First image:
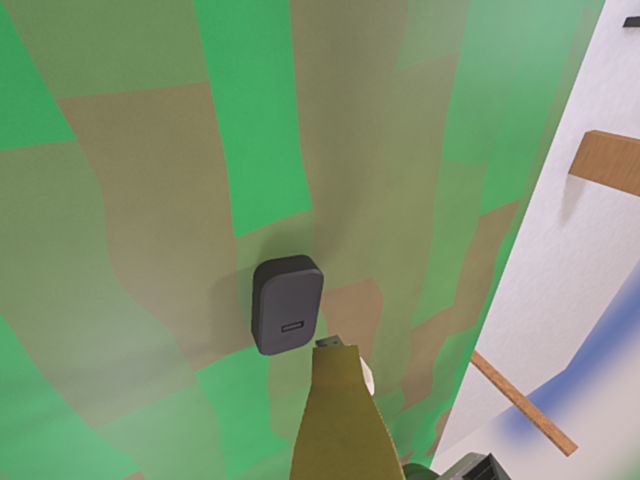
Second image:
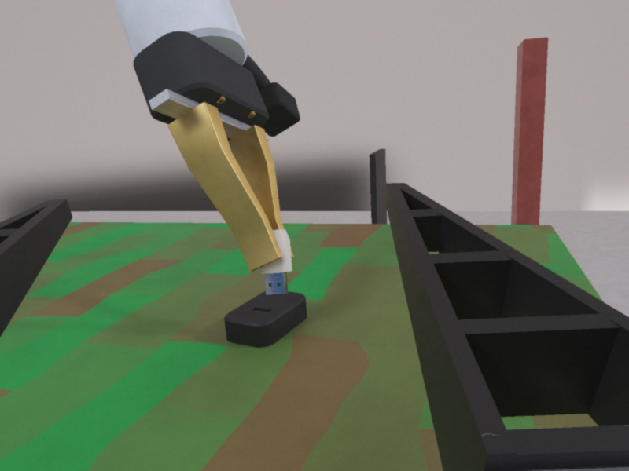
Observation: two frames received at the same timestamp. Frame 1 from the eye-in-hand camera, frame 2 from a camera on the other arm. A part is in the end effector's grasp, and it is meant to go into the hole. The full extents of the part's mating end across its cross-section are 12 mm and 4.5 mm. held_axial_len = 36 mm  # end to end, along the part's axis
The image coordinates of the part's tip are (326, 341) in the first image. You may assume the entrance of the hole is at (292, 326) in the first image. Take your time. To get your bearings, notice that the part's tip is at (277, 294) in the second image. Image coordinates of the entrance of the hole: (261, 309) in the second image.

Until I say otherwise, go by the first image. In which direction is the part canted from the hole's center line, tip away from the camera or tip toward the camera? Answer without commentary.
Away
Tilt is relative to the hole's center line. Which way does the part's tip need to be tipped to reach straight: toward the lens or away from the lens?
Toward the lens, by 16.6°.
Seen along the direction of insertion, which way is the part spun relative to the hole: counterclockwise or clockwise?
It's spun counterclockwise.
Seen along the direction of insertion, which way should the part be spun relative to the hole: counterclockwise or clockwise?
It should be spun clockwise.
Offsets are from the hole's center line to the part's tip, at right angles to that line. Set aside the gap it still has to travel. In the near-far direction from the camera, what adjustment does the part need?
Move it nearer the camera.
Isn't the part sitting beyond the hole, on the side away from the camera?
Yes
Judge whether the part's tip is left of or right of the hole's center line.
Right
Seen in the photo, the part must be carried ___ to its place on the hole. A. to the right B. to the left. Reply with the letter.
B
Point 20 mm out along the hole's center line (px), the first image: (309, 357)
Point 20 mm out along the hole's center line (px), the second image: (258, 277)
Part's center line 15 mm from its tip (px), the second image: (275, 267)
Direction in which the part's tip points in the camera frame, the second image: [0.07, 1.00, -0.05]
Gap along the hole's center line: 0.0121 m
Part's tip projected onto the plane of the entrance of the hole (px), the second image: (278, 314)
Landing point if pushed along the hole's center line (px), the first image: (315, 324)
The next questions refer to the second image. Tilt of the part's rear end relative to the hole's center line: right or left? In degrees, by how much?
Right, 0.9°
